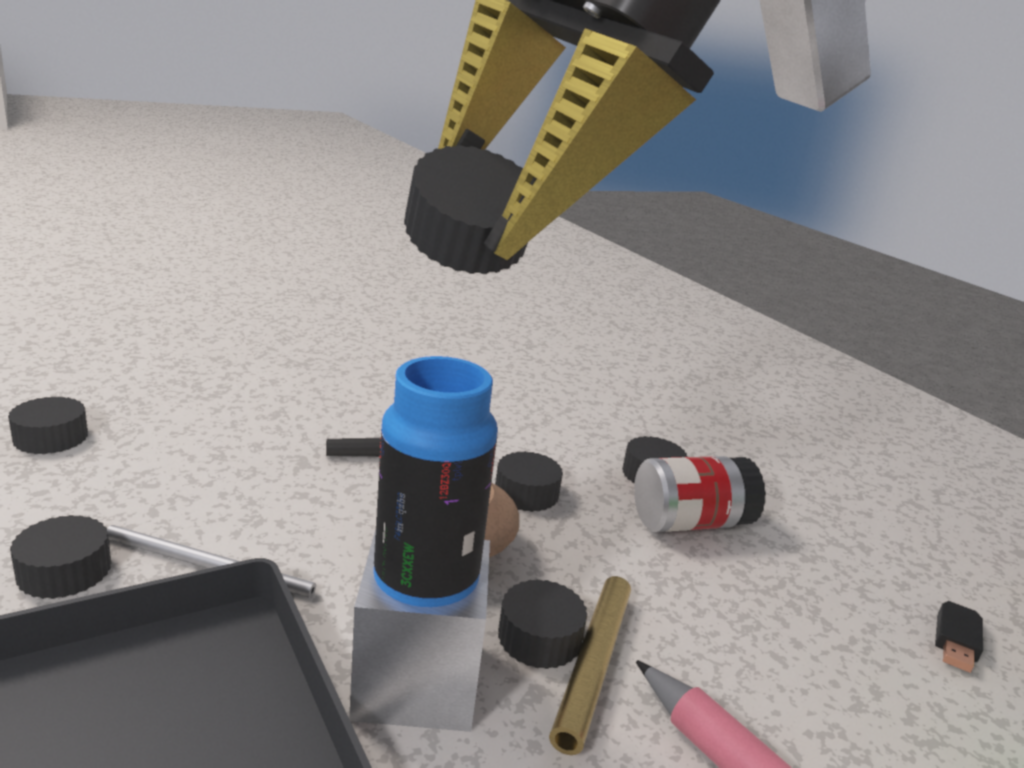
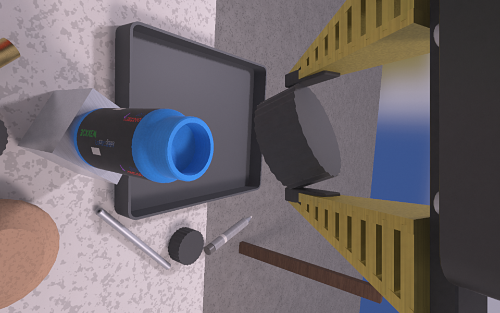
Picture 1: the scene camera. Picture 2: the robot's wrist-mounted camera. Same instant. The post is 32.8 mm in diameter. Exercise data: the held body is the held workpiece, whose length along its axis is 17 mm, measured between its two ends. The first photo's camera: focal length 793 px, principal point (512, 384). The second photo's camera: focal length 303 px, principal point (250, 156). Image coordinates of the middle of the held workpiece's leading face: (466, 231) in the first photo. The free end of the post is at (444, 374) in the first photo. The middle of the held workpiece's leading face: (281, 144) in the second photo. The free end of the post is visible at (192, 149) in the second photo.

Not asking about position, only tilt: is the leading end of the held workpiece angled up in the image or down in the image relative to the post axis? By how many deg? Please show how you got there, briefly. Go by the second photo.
Leading end at (281, 144)
10 mm back along its center line: (303, 135)
If it were straight, that would be at (303, 146)
The difference has a component of 10.9 px up in the image
At about 2.57 px/mm, that's 10.9 / 2.57 = 4.2 mm
Its tail end leans asin(4.2 / 10) = 25° that way, so its leading end points down in the image
Final answer: 25° down

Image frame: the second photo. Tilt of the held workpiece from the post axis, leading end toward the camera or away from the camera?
toward

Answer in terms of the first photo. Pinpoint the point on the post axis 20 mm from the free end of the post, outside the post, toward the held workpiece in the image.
(450, 319)

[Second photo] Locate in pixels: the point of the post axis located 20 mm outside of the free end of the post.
(222, 152)

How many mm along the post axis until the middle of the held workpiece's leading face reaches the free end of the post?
51.0 mm

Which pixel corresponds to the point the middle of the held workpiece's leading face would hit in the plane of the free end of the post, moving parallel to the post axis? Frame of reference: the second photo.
(193, 137)

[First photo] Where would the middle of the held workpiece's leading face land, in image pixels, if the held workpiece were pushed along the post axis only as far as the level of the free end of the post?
(451, 382)
